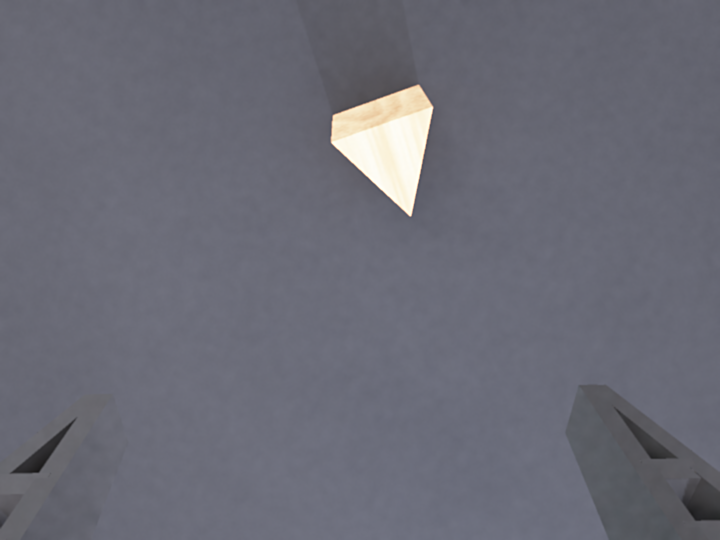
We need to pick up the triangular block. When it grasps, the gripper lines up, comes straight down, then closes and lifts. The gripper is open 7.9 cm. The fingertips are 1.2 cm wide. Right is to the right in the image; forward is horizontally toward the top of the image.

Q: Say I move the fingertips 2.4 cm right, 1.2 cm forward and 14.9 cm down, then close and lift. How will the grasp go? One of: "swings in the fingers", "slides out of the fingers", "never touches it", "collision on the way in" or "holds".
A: holds

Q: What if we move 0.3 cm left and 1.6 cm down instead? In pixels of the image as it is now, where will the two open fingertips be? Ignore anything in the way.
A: (132, 359) and (525, 352)

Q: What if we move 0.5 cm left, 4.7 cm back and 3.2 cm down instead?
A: (185, 454) and (475, 448)
